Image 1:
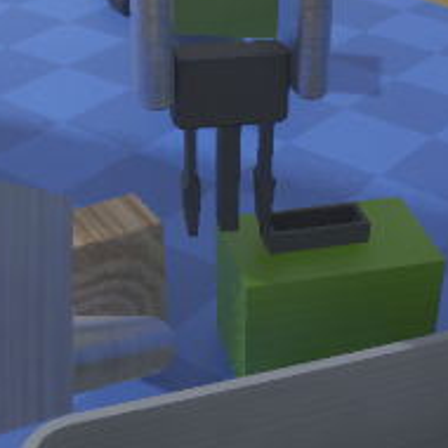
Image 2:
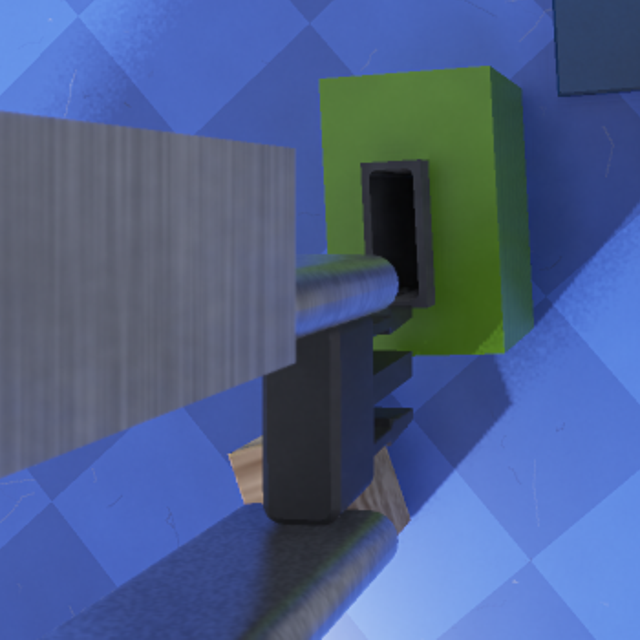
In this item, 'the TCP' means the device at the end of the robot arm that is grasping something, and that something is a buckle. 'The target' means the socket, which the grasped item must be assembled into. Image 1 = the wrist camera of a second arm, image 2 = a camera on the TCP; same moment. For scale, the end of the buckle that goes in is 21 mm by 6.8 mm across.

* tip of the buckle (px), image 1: (227, 225)
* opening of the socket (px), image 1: (314, 218)
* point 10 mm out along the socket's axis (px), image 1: (317, 181)
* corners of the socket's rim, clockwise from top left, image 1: (266, 215), (353, 205), (363, 221), (274, 232)
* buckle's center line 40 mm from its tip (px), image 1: (229, 67)
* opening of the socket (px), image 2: (393, 234)
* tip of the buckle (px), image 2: (392, 362)
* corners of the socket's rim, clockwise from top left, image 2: (368, 170), (412, 167), (419, 299), (375, 301)
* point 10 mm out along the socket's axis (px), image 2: (375, 237)
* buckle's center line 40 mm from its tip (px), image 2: (310, 415)
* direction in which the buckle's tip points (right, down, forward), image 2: [0.13, 0.00, 0.99]
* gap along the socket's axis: 0.3 mm
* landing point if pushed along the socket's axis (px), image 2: (393, 362)
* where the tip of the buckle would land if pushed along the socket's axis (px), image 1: (227, 226)
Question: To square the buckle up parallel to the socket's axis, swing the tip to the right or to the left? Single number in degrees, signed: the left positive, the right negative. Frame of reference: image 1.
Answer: -1
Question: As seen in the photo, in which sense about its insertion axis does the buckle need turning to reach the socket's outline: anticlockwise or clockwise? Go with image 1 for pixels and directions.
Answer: anticlockwise
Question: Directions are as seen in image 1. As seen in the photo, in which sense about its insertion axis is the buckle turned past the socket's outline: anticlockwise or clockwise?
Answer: clockwise
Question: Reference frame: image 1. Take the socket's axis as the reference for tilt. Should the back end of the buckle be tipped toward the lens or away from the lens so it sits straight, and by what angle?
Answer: Away from the lens, 2°
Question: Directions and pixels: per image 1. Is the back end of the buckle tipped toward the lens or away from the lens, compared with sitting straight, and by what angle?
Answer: Toward the lens, 2°
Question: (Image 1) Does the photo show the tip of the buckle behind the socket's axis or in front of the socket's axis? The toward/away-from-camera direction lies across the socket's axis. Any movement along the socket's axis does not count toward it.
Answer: in front
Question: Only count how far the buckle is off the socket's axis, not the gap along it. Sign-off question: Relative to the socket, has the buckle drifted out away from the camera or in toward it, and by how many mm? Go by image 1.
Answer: In toward the camera, 4.8 mm
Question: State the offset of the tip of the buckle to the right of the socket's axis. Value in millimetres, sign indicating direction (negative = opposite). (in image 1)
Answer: -20.4
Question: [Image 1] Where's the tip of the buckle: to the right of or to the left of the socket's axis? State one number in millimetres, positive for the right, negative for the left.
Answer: -20.4
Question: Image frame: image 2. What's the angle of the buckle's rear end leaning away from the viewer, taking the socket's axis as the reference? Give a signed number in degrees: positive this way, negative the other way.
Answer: -2
